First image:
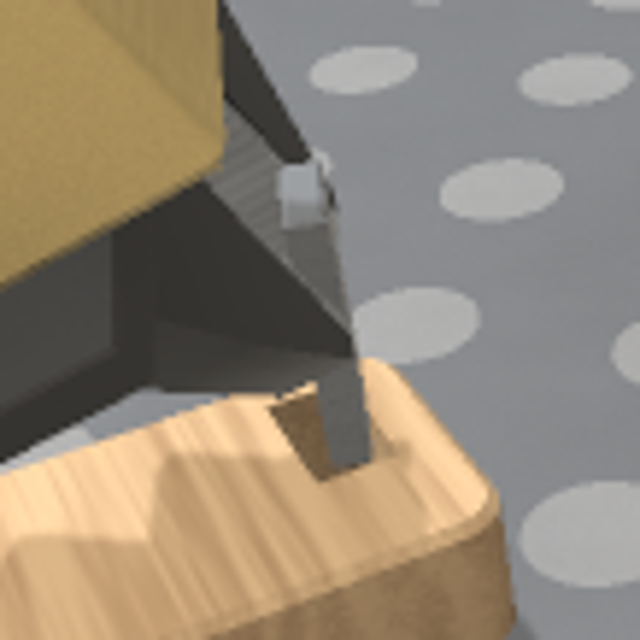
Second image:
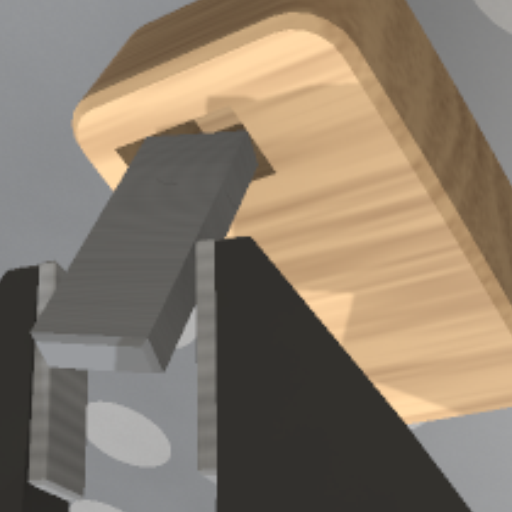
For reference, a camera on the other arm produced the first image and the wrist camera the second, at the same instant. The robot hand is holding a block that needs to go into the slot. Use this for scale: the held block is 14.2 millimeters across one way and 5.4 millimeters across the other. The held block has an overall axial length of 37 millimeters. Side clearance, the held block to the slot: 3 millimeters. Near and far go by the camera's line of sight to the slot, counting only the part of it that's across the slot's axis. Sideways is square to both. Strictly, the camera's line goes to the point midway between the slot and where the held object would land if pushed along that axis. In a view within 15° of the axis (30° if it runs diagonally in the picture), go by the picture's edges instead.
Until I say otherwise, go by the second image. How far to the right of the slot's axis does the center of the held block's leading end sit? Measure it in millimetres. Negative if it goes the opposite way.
0.2
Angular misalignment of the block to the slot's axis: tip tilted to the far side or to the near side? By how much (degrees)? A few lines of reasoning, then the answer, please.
If it were straight, the block would be seen about 43° from end-on
It's seen about 42° from end-on
Its tail end leans 43 - 42 = 1° to the near side, so its tip points to the far side
Final answer: far side, 1°
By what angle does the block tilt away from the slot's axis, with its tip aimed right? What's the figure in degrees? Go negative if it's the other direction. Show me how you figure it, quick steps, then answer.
Tip at [203, 147]
30 mm back along its center line: [117, 310]
If it were straight, that would be at [107, 309]
The difference has a component of 9.8 px right
At about 9.16 px/mm, that's 9.8 / 9.16 = 1.1 mm
Its tail end leans asin(1.1 / 30) = 2° that way, so its tip points left
Final answer: -2
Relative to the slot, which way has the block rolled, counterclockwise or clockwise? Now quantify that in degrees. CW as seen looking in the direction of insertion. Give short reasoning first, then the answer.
Across its tip, its midline runs from [159, 149] to [249, 144]
Matched to the slot, that would run from [165, 161] to [242, 132]
So it's rolled about 18° clockwise
Final answer: clockwise, 18°
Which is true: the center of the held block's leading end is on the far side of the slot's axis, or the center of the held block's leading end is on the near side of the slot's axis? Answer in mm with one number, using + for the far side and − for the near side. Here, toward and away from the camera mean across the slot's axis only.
-3.5
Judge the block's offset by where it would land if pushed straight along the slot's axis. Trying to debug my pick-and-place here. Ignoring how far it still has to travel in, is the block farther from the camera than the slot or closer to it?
Closer
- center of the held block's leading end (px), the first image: [350, 435]
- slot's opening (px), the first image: [331, 430]
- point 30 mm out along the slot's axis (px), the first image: [291, 231]
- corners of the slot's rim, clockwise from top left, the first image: [265, 407], [343, 380], [399, 454], [317, 483]
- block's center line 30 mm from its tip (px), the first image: [311, 240]
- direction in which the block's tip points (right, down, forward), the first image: [0.08, 0.81, 0.59]
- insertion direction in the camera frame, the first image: [0.08, 0.83, 0.55]
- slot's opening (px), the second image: [193, 161]
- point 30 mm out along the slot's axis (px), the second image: [97, 321]
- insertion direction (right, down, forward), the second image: [0.39, -0.57, 0.72]
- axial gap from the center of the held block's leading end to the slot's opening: 0.4 mm
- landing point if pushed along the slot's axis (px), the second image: [204, 145]
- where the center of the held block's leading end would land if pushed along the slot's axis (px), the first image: [351, 437]
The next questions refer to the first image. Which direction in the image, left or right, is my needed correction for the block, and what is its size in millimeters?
Left, 2.3 mm
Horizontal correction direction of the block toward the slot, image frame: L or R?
L
